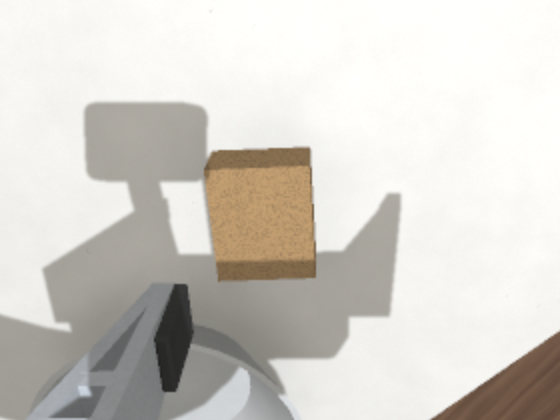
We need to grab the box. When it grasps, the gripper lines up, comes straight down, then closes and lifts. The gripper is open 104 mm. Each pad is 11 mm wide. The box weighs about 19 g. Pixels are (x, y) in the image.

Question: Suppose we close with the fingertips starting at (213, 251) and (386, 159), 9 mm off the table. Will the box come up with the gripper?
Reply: Yes
